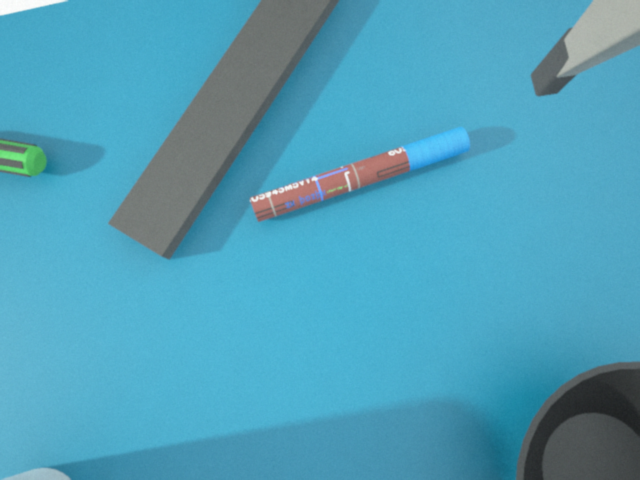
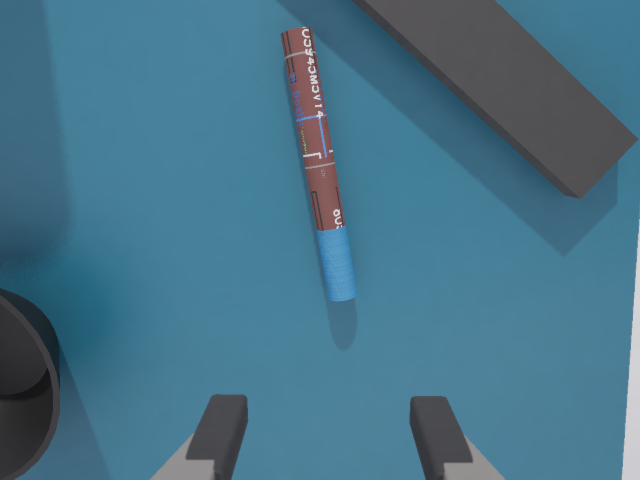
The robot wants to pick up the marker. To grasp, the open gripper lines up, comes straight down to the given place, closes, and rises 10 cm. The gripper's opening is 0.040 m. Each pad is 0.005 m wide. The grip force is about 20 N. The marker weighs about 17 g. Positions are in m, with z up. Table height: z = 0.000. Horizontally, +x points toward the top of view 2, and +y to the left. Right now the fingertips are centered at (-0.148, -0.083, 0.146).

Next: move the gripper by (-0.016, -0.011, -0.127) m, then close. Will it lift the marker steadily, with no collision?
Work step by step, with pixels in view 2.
Open fingertips: (312, 295) and (387, 296)
Their height above the table: 0.019 m
Way in: clear.
Between the pads: nothing. They close 0.003 m short of it.
Answer: No
